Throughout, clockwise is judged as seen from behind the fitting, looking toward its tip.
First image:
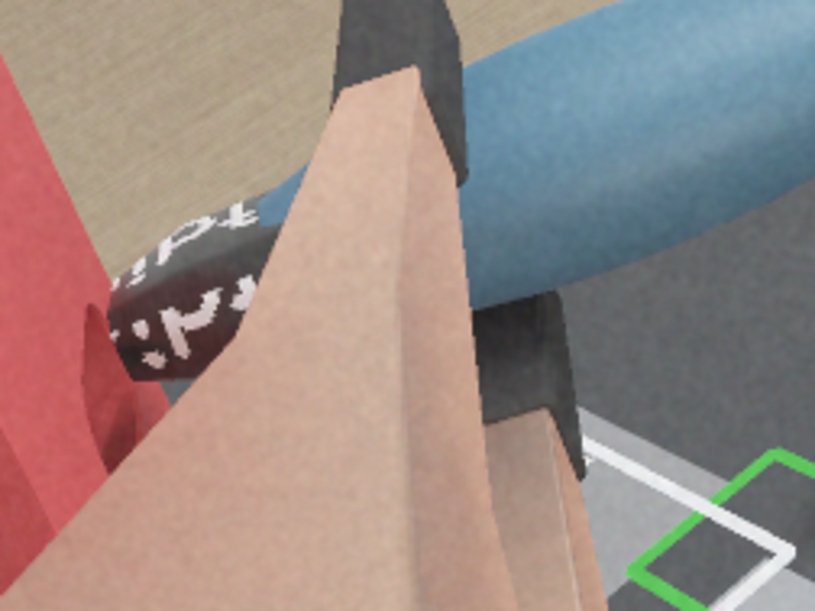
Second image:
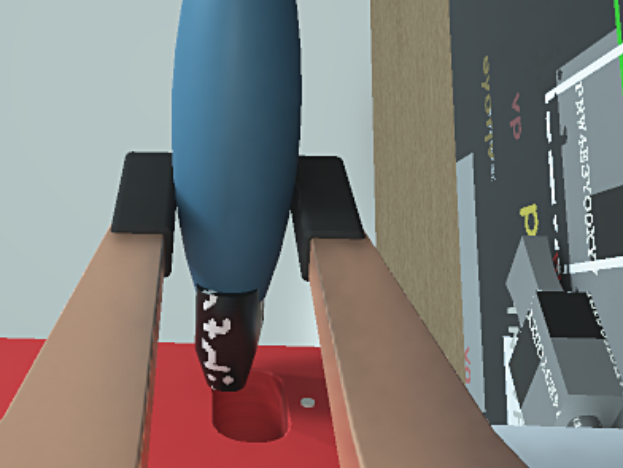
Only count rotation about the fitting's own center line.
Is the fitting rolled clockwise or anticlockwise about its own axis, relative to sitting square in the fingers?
Clockwise
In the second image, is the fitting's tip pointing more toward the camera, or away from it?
Away
